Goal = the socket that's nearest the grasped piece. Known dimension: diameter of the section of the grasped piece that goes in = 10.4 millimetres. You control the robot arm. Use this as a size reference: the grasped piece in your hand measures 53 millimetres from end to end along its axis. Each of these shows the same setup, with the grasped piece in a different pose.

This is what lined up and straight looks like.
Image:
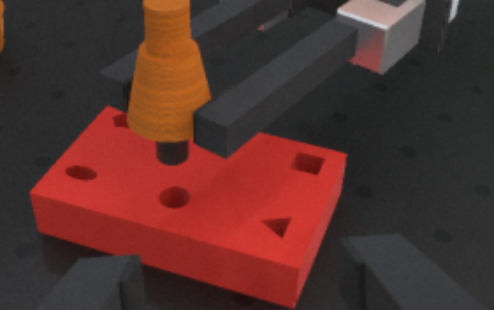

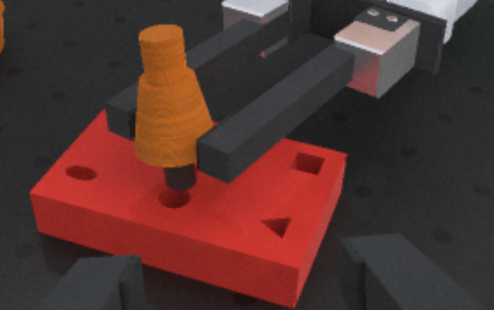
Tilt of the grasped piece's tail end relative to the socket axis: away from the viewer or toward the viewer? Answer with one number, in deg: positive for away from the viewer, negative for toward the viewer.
4
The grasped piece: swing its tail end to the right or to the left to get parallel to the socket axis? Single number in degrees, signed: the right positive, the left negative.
5
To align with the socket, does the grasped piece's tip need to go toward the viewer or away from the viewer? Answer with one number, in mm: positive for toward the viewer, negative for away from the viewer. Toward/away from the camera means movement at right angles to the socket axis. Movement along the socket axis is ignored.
1.3
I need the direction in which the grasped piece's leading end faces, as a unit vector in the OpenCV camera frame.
[0.09, 0.74, 0.67]
